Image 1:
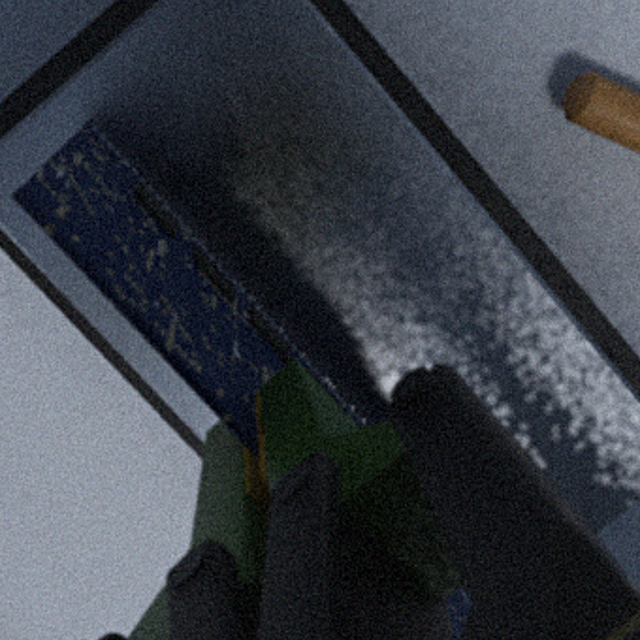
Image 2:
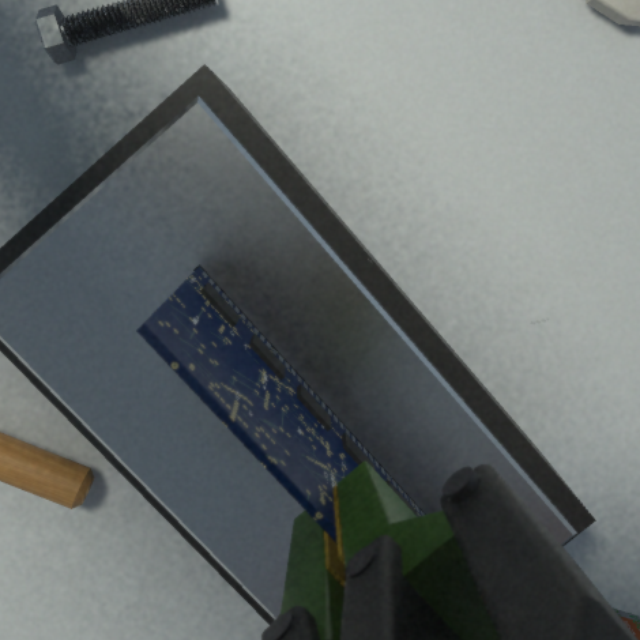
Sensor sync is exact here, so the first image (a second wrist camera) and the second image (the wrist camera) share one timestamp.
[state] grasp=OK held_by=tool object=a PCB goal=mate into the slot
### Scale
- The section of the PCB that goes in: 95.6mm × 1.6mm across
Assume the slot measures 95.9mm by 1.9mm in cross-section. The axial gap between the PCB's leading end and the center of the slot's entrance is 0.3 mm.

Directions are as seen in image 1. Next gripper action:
It's lined up and straight, so guide it straight in.
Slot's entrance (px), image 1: (269, 322)
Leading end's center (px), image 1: (268, 322)
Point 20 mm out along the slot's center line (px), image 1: (275, 364)
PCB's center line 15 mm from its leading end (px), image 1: (273, 352)
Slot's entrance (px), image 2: (343, 429)
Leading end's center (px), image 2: (343, 430)
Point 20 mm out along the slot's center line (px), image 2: (347, 462)
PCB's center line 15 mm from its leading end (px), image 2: (347, 454)
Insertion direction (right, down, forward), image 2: [-0.05, -0.18, 0.98]
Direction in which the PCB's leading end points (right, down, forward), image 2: [-0.05, -0.18, 0.98]
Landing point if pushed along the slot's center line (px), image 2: (343, 429)
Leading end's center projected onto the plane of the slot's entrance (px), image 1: (268, 322)
